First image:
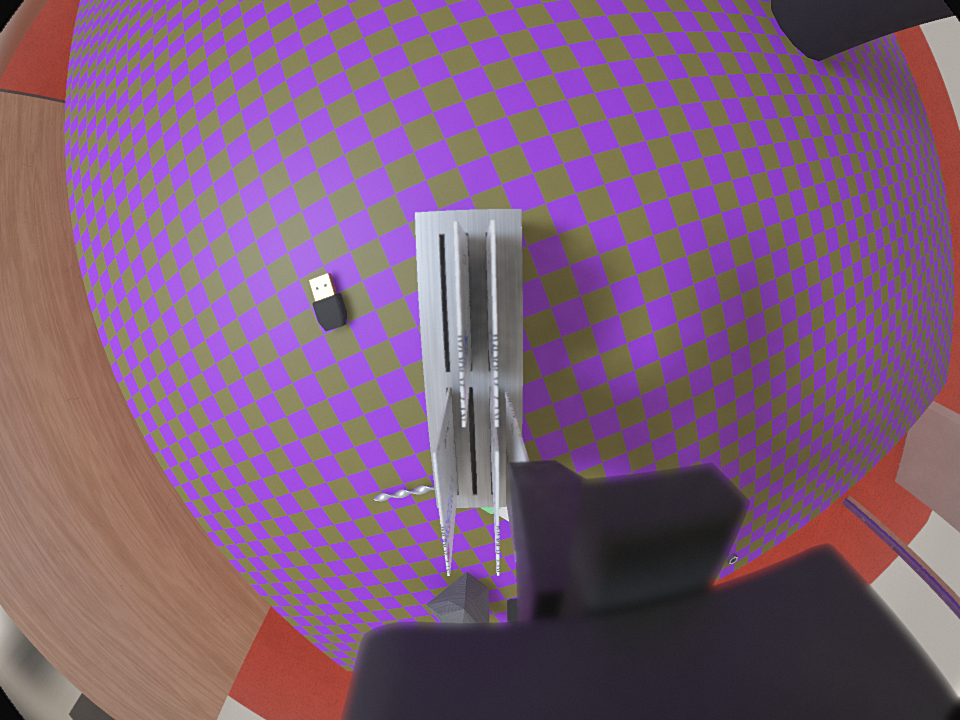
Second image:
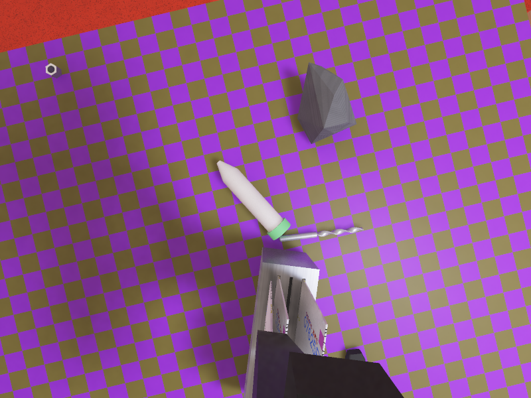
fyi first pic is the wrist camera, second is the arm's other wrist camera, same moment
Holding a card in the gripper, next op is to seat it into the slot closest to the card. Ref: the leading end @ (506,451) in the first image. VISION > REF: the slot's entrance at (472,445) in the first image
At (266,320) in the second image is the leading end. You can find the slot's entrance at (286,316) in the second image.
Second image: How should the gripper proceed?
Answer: Swing the card's back end 2° right, pivoting on its leading end. Shift the card 14.4 mm right and 2.7 mm away from the camera. Then push it straight in.
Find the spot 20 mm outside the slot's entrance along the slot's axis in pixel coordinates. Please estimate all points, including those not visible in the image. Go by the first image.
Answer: (471,470)
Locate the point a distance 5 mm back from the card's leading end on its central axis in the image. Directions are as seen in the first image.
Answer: (508,457)
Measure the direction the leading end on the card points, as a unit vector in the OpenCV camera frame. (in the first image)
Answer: [-0.05, -0.27, 0.96]
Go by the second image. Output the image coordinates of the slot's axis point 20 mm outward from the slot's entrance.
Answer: (290,334)
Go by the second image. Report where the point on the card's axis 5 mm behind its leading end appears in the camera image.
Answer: (265,325)
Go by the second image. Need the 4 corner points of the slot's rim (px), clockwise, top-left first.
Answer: (290,277), (292,278), (283,354), (280,353)
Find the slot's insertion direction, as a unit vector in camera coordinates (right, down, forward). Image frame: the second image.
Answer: [0.00, 0.00, 1.00]
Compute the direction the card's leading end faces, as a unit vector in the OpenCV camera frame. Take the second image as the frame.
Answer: [0.04, 0.00, 1.00]
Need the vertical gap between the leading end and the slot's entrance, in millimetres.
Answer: 7.2 mm
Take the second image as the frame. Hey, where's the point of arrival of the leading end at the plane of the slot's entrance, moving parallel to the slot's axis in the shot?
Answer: (265,314)
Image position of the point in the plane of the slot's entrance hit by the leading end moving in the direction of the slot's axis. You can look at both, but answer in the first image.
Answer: (505,442)
